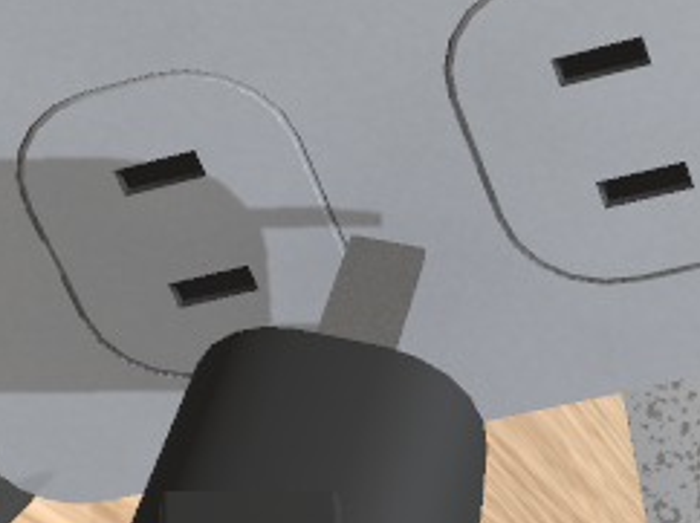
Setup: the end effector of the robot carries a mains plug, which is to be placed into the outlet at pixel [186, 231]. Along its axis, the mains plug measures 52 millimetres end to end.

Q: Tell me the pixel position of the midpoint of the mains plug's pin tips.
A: x=385, y=300

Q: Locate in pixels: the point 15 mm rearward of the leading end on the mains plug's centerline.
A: x=344, y=426

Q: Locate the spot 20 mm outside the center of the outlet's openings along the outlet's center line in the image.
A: x=154, y=383

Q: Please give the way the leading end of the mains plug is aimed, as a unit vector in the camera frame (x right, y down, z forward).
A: [0.28, -0.54, 0.79]

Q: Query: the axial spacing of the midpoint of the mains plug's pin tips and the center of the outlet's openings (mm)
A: 3.2

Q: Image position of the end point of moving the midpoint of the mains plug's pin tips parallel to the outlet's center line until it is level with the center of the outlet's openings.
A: x=387, y=277

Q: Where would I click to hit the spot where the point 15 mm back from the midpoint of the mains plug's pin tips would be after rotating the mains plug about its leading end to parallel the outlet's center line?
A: x=376, y=419

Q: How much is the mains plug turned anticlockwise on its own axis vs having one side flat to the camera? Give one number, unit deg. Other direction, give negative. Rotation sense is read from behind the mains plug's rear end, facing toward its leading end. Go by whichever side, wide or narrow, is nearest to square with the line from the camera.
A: 11.2

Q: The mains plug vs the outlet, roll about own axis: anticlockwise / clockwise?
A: Clockwise

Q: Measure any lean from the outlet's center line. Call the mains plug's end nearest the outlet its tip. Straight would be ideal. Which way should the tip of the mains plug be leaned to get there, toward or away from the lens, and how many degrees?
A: Away from the lens, 5.4°

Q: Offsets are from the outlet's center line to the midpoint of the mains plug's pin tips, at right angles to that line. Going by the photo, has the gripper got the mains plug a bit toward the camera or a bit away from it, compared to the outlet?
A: A bit away from the camera, 1.7 mm.

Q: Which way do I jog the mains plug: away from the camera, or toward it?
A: toward

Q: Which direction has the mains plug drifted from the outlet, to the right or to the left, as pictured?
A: It has drifted to the right.

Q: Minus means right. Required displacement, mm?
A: 17.8 mm

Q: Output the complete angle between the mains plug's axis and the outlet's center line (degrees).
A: 10.6
